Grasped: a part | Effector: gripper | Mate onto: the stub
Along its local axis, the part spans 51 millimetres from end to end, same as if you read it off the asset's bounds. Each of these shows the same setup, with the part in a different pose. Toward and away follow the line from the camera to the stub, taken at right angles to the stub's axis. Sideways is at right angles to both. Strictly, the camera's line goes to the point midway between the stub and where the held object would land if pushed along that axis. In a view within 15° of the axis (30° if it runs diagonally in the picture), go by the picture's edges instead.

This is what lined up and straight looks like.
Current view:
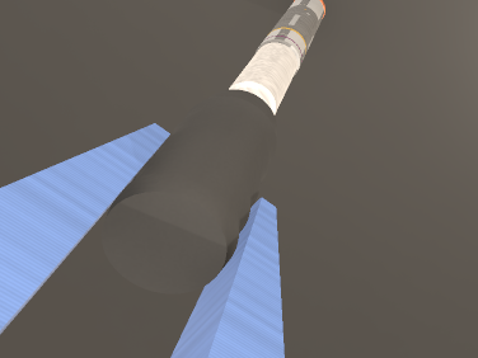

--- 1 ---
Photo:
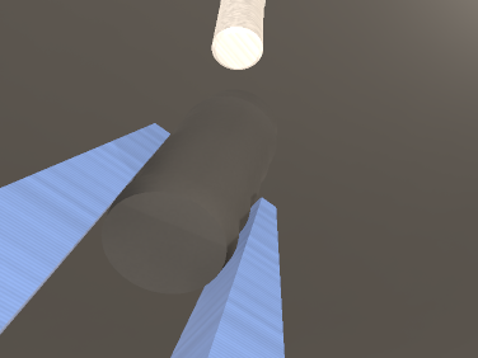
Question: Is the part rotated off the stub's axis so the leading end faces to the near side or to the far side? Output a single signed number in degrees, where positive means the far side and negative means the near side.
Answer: 8

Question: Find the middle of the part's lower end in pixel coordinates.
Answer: (237, 125)

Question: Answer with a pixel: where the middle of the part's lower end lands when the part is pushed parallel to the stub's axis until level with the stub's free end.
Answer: (242, 69)

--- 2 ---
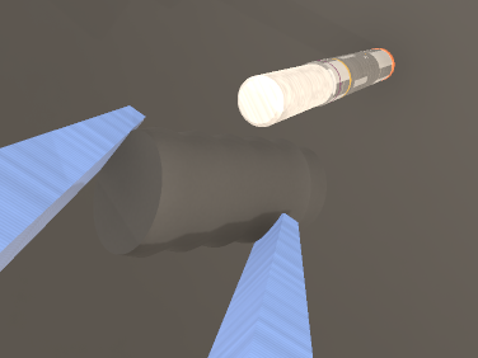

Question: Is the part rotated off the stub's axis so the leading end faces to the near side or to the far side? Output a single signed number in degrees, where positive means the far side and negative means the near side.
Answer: -9

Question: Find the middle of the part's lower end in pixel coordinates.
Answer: (295, 187)

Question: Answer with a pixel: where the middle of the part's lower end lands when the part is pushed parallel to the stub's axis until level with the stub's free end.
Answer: (314, 173)

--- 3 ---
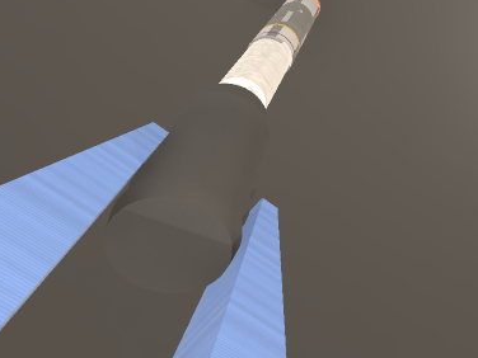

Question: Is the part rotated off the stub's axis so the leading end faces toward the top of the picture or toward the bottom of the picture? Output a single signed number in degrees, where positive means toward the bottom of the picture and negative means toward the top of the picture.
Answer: -3

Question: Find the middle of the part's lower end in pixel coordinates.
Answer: (227, 118)

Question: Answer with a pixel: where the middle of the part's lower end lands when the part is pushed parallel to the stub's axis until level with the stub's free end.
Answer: (237, 103)

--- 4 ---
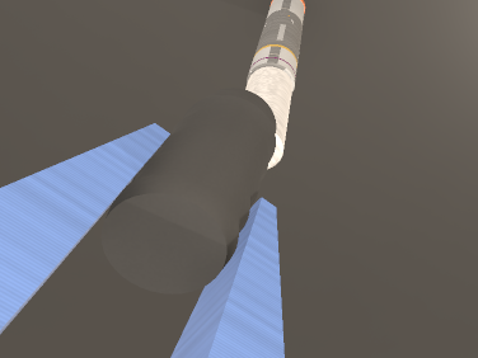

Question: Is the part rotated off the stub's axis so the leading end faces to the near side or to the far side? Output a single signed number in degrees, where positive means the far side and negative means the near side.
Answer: 3

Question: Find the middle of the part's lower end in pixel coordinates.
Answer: (236, 123)

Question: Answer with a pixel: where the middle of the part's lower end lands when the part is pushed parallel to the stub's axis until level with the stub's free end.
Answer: (237, 120)

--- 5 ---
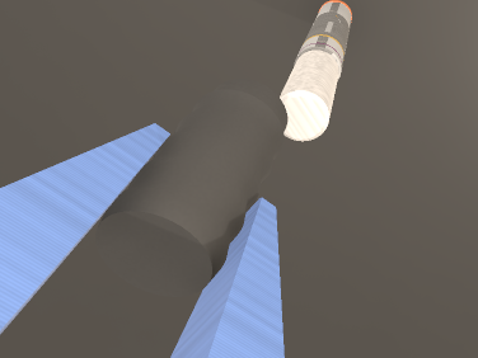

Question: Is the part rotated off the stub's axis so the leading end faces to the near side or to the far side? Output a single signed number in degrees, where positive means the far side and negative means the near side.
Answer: -13

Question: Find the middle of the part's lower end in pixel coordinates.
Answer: (249, 112)

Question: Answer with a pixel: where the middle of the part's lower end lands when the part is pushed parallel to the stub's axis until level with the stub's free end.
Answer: (252, 106)

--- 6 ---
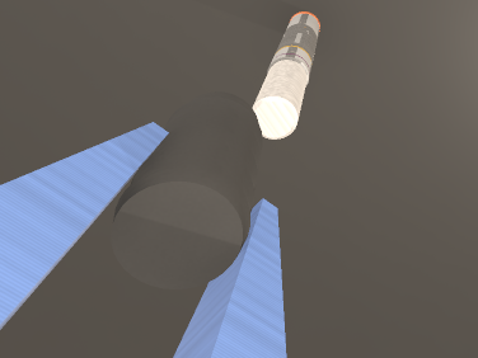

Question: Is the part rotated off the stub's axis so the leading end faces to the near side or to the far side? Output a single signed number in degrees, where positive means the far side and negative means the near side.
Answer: 4

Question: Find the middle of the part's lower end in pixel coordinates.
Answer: (218, 128)

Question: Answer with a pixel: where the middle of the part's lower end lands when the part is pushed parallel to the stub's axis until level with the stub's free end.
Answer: (238, 93)

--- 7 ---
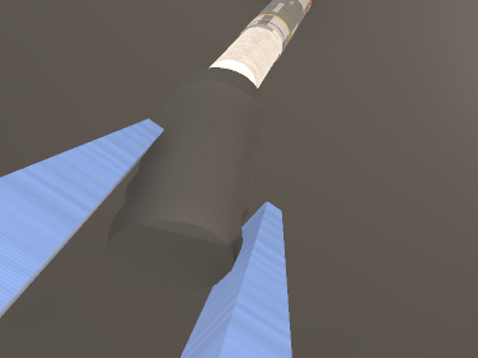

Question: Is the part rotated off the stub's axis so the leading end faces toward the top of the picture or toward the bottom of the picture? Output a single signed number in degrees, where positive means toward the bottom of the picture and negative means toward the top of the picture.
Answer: -16

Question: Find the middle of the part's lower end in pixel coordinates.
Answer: (220, 99)

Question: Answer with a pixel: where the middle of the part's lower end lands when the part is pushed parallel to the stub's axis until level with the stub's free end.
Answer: (239, 75)
